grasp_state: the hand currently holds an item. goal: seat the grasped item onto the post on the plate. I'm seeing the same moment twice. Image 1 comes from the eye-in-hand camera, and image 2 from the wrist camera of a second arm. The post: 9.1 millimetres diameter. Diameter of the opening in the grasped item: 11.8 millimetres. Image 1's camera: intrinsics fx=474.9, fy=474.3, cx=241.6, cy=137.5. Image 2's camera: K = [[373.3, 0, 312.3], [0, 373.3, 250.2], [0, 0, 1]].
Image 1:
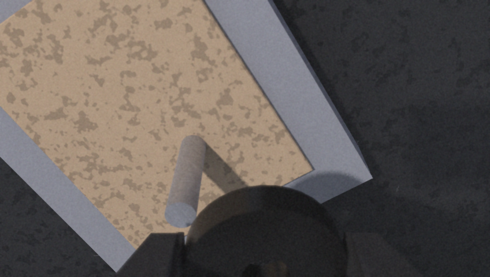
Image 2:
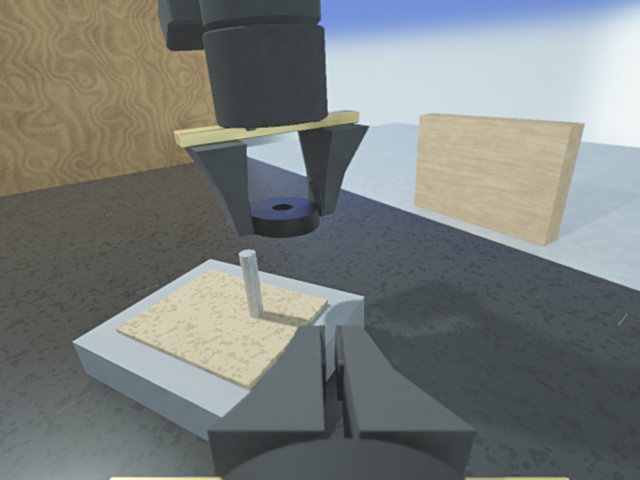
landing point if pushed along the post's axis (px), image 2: (285, 244)
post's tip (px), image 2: (247, 253)
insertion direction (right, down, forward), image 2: [0.06, 0.90, 0.44]
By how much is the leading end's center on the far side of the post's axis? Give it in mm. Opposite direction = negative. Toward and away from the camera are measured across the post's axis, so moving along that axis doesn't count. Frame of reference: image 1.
0.0
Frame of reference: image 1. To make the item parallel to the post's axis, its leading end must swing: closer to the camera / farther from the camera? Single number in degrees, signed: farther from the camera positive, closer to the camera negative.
0
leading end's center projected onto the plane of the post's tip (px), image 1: (260, 220)
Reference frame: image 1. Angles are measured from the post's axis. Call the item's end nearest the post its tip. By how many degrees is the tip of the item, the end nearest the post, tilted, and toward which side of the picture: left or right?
3° to the left
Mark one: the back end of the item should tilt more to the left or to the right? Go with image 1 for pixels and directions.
left
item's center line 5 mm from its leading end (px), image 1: (263, 261)
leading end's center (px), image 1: (262, 248)
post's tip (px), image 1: (180, 215)
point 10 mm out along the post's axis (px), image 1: (176, 238)
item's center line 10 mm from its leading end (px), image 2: (282, 208)
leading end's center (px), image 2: (283, 224)
